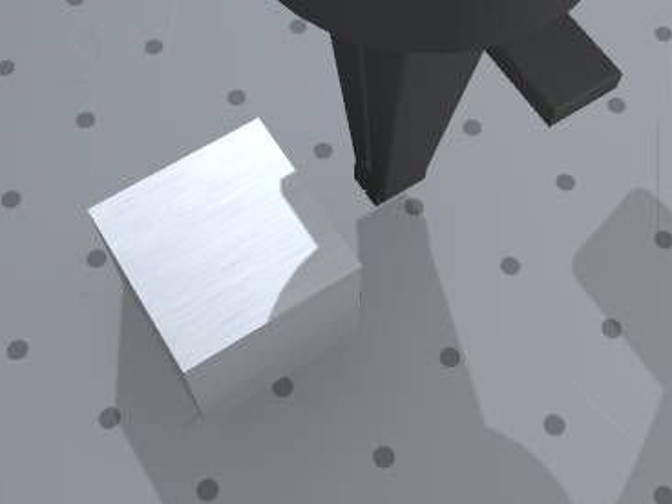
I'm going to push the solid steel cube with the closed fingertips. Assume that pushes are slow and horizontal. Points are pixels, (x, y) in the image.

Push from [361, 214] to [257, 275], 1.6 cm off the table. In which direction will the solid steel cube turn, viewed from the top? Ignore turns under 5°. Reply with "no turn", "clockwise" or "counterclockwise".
no turn
